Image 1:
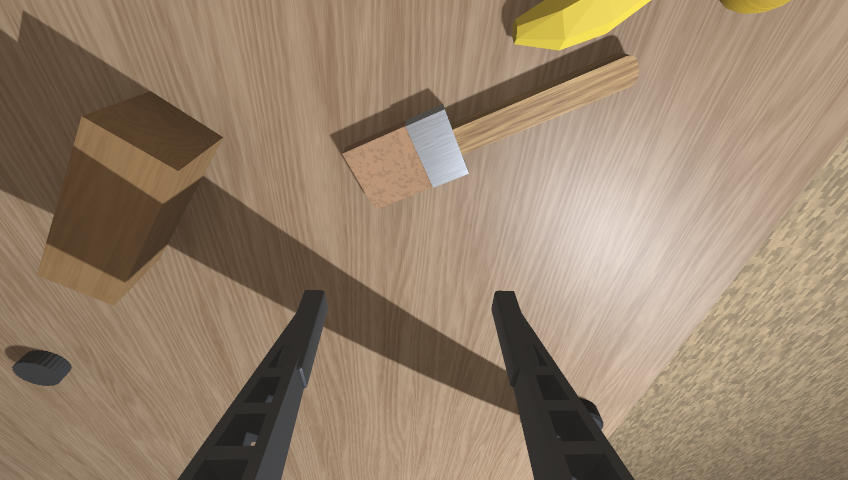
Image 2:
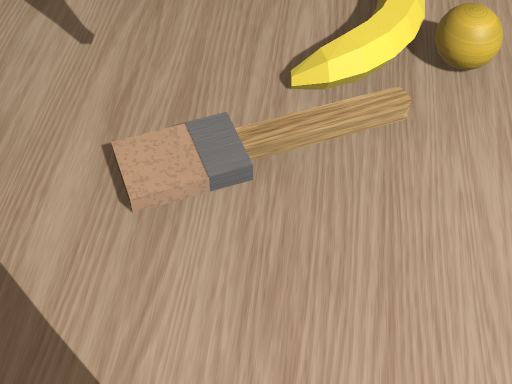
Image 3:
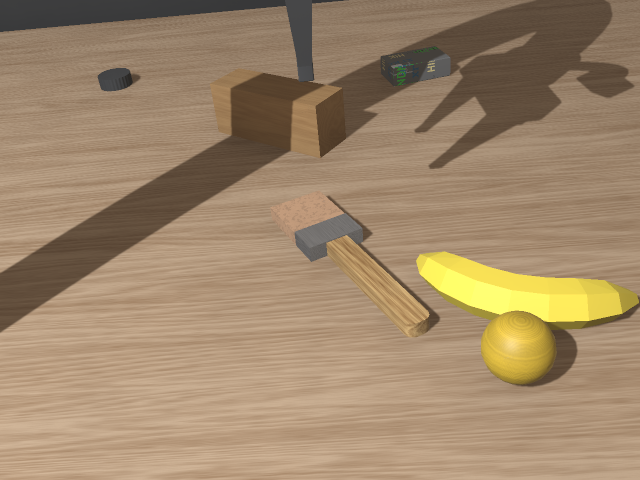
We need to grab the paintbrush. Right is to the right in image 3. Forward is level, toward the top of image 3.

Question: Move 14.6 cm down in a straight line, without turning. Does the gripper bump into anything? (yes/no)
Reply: yes
